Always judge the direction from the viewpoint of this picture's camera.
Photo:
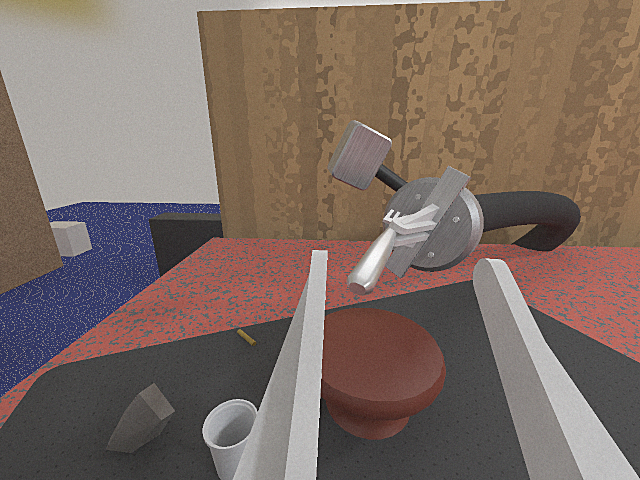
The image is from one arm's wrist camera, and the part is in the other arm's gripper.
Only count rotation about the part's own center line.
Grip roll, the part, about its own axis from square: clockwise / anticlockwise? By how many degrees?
Anticlockwise, 10°

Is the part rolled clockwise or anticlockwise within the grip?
Anticlockwise
